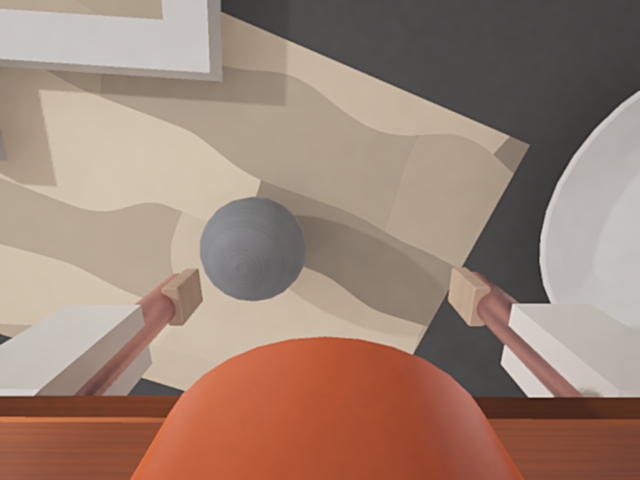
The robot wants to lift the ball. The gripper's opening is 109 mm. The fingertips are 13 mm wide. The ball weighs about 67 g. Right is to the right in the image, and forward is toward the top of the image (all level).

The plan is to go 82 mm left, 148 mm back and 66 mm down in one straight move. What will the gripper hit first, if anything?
Nothing
